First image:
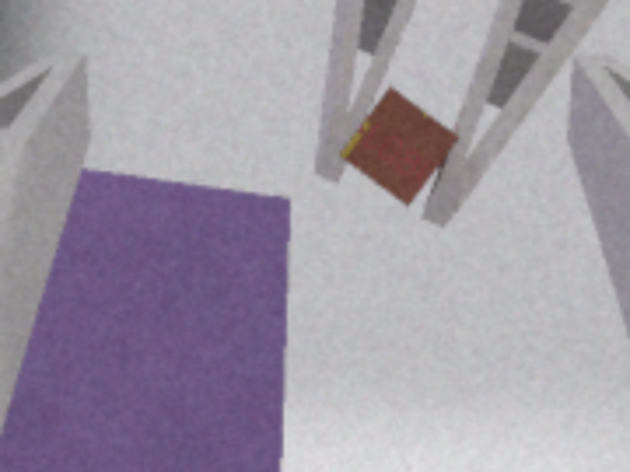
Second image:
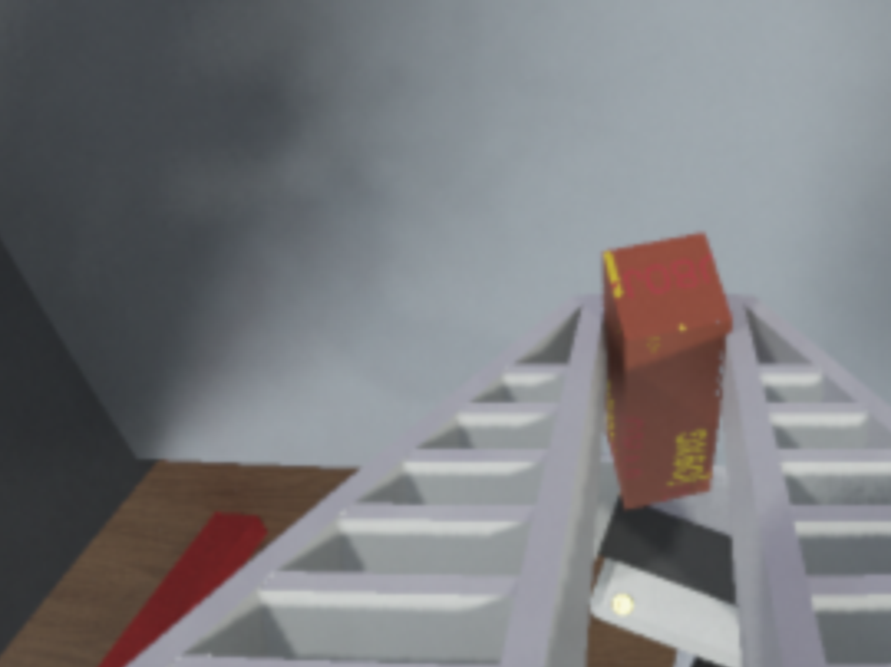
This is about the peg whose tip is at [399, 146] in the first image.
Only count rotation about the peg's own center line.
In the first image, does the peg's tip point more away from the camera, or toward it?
toward
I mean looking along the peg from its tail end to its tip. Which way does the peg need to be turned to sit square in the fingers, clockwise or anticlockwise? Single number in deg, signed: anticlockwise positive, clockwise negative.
-14
